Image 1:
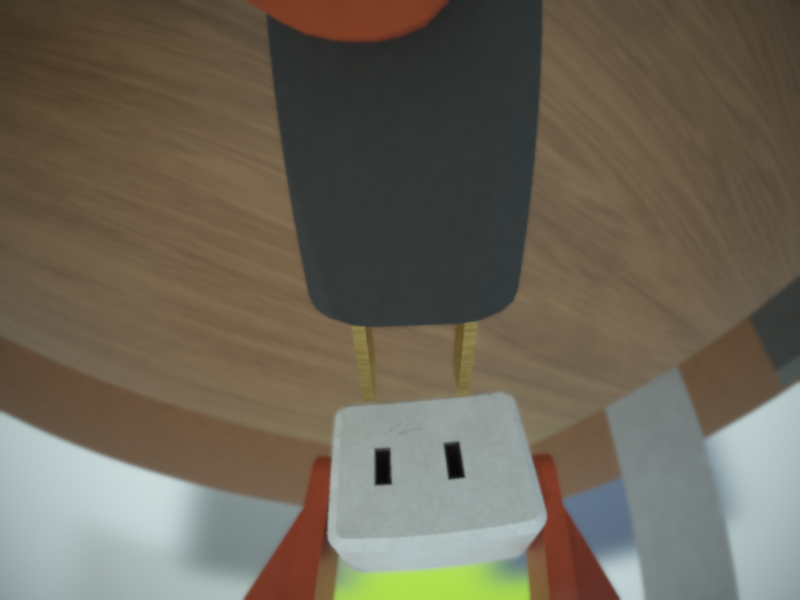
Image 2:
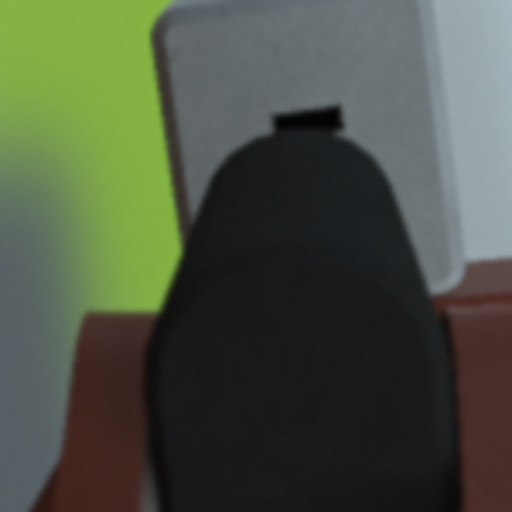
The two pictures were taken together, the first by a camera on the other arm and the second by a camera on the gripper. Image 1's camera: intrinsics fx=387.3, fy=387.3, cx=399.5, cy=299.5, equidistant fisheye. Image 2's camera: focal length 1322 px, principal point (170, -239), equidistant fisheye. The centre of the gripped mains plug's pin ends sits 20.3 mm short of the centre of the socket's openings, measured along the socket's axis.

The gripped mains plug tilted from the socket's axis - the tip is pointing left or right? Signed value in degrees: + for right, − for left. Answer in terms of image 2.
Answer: 2
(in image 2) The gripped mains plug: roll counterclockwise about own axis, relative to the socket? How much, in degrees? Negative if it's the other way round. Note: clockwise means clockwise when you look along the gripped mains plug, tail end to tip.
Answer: -2
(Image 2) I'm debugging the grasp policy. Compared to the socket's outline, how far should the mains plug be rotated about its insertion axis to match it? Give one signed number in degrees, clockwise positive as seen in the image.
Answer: -2°
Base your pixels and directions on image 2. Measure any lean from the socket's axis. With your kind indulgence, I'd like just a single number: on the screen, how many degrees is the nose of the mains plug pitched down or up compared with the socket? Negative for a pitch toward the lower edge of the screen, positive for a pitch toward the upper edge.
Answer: -2°
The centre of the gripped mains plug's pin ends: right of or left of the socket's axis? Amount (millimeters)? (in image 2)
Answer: Left, 1.9 mm
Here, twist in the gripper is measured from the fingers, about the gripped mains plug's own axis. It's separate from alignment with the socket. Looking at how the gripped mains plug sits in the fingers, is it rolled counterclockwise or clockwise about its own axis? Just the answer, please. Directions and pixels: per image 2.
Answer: Counterclockwise
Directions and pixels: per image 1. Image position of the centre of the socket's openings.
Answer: (418, 463)
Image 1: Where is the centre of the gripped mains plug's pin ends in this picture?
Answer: (415, 383)
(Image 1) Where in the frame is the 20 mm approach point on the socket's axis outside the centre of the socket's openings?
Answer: (413, 395)
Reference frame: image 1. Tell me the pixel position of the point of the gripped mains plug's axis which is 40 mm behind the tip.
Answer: (406, 66)
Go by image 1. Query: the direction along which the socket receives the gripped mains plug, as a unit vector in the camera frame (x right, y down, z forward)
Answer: [0.07, 0.79, 0.61]
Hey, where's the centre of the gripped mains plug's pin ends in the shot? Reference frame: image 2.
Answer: (303, 222)
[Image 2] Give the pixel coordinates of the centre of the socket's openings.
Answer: (315, 178)
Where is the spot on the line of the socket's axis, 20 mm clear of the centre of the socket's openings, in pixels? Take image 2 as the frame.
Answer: (323, 223)
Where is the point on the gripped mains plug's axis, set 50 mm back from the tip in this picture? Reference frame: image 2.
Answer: (302, 403)
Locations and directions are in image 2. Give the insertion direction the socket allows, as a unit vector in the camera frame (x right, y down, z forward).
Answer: [0.07, 0.10, 0.99]
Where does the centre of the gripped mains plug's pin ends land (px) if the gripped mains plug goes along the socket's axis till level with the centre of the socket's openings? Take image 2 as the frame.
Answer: (297, 177)
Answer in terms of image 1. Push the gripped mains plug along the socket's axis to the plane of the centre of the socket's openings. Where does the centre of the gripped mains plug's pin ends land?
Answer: (420, 454)
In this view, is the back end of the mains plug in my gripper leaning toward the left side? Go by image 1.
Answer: No
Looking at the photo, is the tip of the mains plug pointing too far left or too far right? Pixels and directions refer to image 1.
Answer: It's pointing too far left.
